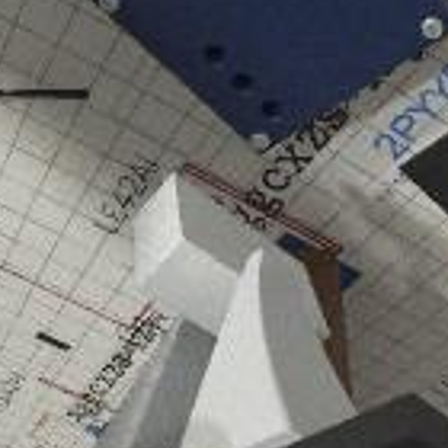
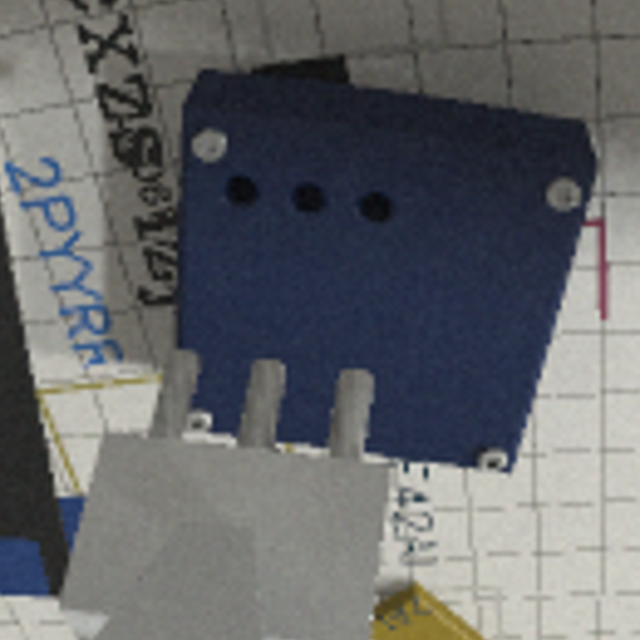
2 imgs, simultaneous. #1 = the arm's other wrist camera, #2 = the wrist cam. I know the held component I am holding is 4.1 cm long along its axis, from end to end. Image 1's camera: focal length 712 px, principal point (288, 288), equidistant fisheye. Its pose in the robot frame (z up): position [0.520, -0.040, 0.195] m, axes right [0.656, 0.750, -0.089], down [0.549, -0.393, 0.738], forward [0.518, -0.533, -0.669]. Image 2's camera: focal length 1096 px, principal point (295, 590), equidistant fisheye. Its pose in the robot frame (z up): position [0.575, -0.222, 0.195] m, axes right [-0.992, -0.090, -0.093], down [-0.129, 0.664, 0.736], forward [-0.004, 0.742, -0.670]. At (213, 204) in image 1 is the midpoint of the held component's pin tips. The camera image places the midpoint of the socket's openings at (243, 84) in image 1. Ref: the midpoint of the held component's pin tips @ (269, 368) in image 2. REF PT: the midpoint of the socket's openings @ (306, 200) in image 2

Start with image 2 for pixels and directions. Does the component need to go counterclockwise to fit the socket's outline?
No
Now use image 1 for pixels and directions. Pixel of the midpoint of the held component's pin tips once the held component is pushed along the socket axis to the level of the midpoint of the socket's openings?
(243, 86)
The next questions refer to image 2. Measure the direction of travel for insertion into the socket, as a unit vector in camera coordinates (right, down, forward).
[0.09, -0.74, 0.67]
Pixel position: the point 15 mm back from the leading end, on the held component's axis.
(250, 461)
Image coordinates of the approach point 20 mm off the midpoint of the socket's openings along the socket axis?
(296, 256)
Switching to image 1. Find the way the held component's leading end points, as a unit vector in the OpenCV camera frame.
[-0.19, -0.58, 0.79]
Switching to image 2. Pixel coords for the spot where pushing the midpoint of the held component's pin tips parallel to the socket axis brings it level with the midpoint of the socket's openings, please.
(302, 197)
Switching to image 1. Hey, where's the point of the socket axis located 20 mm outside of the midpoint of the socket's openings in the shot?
(232, 123)
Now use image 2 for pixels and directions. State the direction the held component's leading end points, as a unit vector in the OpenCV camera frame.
[0.15, -0.91, 0.38]
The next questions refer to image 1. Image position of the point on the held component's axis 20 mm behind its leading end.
(223, 251)
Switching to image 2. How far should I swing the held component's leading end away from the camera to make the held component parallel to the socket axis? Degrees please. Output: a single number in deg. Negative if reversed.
20
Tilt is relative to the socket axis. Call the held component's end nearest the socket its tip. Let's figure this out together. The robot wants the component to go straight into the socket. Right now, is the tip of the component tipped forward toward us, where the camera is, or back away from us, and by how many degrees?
Forward toward us, 20 degrees.
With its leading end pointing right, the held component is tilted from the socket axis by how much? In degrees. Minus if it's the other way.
1
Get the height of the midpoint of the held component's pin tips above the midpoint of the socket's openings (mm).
51.7
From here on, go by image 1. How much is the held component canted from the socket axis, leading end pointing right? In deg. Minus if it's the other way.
-13
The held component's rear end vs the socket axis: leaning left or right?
right
